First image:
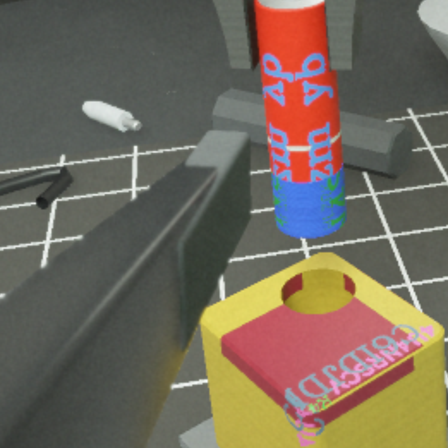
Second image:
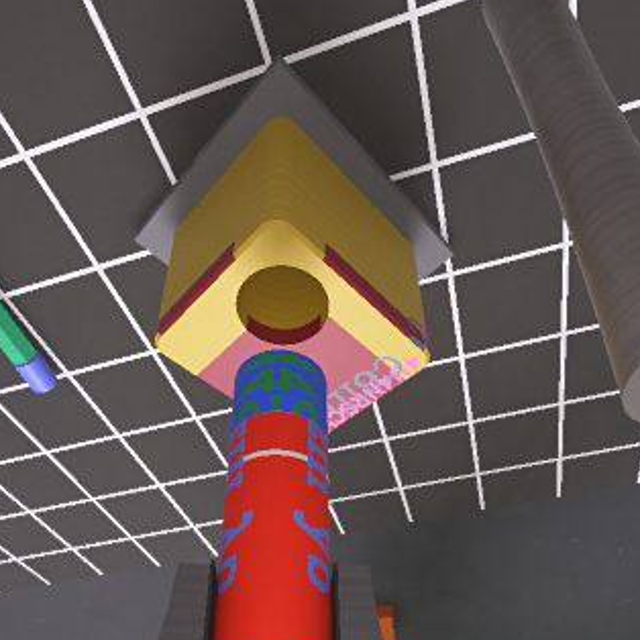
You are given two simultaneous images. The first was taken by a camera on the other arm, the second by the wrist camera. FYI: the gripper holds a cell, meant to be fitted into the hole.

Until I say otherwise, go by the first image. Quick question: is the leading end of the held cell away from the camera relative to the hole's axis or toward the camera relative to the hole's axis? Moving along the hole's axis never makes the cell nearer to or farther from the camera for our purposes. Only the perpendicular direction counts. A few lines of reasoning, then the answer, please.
The first image: leading end at [311, 219], hole at [318, 290]
The second image: leading end at [280, 384], hole at [282, 307]
Let g be the gap along the axis, d the offset away from the first image's camera, and s the offset to the right in the first image
s ≈ -0.2 mm
In the first image it looks 20.5 mm out along the axis: 0.82 g + 0.58 d = 20.5
In the second image it looks 16.5 mm out along the axis: 0.61 g - 0.77 d - 0.21 s = 16.5
Solving: g = 25.7 mm, d = -1.0 mm
Final answer: Toward
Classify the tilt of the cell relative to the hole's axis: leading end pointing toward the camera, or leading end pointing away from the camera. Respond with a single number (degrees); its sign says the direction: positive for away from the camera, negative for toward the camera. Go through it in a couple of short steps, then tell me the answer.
If it were straight, the cell would be seen about 59° from end-on
It's seen about 59° from end-on
Its back end leans 59 - 59 = 0°
Final answer: 0
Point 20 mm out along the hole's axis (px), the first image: [313, 234]
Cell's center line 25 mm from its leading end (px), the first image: [305, 144]
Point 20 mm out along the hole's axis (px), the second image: [281, 363]
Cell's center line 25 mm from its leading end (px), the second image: [278, 470]
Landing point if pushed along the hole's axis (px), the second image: [282, 311]
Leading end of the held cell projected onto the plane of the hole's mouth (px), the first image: [317, 292]
